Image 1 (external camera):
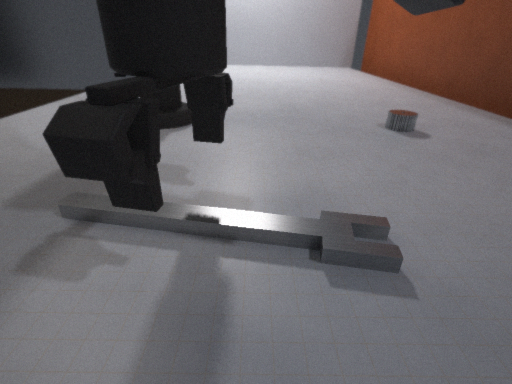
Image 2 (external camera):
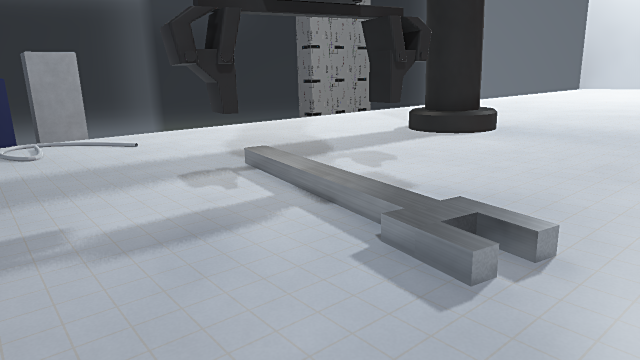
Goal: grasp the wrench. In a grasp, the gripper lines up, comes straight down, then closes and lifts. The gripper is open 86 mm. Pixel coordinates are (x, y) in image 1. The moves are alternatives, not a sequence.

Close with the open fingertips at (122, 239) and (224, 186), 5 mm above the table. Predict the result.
It's held firmly, and lifts cleanly.

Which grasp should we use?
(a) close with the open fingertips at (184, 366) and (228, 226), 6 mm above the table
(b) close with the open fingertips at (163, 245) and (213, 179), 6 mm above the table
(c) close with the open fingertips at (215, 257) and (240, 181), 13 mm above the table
(b)

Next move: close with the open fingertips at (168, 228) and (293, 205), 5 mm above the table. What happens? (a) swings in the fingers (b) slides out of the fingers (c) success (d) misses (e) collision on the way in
e

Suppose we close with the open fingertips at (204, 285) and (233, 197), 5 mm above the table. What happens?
It's held firmly, and lifts cleanly.

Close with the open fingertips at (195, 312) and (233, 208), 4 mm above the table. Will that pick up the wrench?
Yes.

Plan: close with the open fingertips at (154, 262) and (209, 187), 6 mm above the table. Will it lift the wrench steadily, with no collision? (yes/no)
yes

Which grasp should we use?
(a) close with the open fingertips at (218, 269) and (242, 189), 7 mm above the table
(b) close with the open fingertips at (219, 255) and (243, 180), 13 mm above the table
(a)
